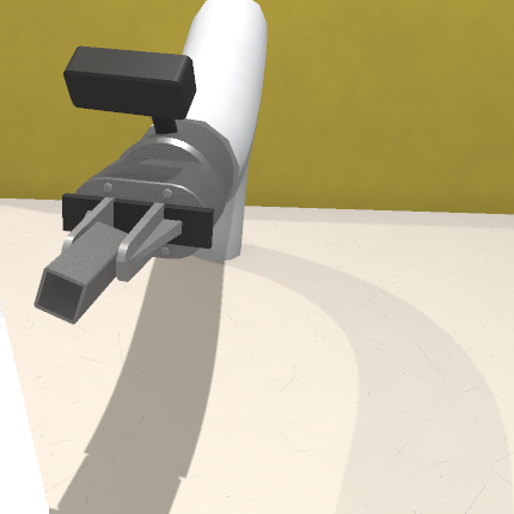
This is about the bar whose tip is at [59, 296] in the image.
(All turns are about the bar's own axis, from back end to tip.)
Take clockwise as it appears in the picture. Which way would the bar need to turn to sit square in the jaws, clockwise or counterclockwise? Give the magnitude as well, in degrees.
counterclockwise, 16.2°

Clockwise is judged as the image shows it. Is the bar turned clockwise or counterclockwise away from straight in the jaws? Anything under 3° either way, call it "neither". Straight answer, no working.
clockwise

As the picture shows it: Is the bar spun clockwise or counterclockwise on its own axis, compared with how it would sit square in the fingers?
clockwise

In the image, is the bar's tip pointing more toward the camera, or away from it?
toward
